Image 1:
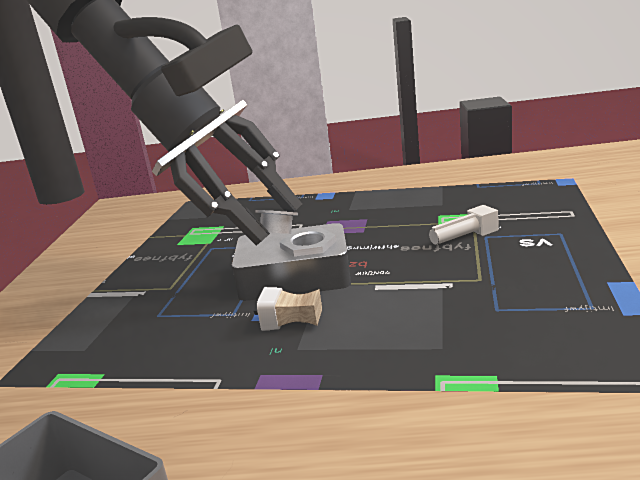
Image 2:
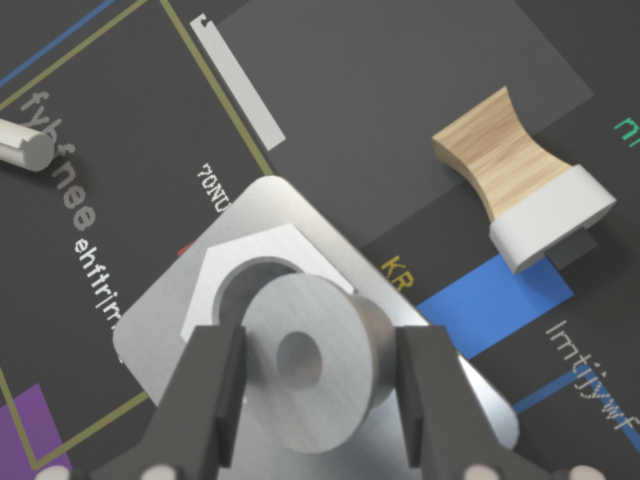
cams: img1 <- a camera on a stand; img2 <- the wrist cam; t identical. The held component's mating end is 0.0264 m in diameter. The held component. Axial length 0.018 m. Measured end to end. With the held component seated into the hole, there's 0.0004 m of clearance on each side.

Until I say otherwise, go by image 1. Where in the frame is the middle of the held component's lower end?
(275, 232)

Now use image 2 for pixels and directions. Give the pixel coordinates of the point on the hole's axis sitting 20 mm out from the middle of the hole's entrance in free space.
(234, 305)

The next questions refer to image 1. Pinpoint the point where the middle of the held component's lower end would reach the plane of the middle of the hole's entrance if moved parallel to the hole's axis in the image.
(278, 247)

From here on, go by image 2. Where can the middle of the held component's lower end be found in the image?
(350, 352)

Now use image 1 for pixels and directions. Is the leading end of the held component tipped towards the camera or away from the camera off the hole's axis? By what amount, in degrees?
22° towards

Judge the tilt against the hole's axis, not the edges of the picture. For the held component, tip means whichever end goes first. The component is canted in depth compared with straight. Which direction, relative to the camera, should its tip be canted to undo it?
Away from the camera

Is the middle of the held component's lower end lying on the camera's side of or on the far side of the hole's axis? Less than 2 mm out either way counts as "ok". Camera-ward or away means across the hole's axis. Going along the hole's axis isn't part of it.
Camera's side

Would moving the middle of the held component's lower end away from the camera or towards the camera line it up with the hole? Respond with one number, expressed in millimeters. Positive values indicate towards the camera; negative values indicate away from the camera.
-10

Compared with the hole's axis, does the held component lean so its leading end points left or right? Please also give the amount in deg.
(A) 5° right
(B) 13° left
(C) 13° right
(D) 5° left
B

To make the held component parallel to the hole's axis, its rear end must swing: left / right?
Left

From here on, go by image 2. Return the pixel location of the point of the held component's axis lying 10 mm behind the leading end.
(322, 357)

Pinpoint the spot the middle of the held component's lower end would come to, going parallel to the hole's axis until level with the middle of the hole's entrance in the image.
(362, 353)

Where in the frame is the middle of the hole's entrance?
(264, 312)

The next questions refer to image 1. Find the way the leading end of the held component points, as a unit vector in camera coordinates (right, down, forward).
[-0.07, 1.00, 0.02]

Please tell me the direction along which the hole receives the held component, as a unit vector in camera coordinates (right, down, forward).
[0.13, 0.91, 0.39]

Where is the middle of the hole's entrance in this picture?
(307, 238)

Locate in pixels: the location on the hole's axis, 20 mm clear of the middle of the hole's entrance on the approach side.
(304, 216)
